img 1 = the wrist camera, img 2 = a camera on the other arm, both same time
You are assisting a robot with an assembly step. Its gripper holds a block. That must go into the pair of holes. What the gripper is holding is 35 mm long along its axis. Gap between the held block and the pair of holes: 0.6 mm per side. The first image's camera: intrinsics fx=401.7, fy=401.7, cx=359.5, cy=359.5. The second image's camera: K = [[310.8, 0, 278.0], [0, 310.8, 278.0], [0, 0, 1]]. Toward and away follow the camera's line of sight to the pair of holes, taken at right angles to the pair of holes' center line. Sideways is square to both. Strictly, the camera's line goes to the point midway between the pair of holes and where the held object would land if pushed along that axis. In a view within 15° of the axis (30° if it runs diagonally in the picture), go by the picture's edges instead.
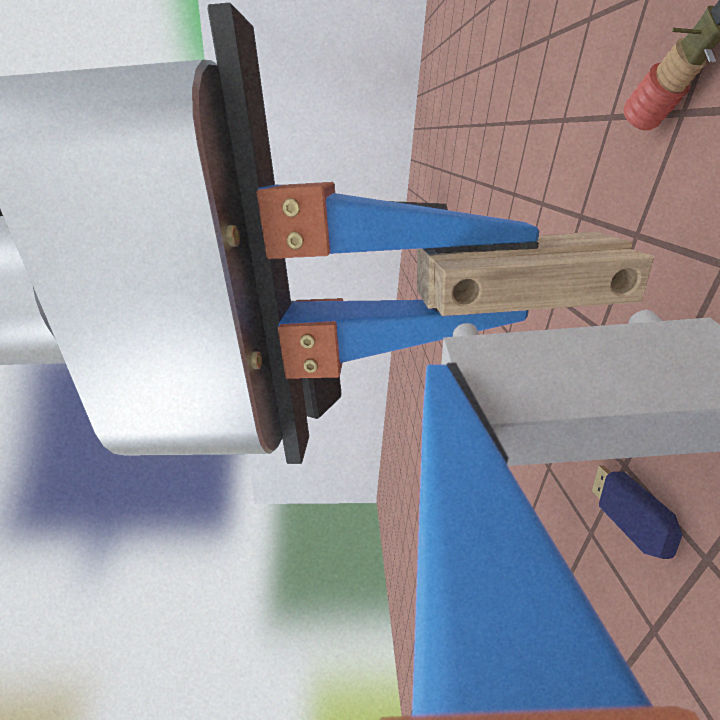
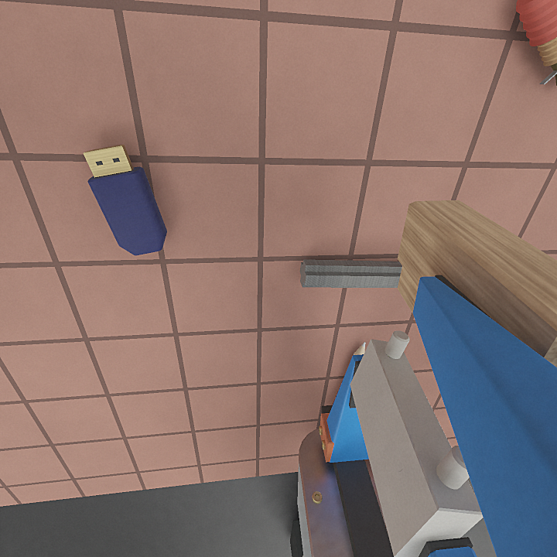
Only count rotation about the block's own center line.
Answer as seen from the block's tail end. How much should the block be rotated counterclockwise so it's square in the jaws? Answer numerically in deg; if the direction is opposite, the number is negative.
-4
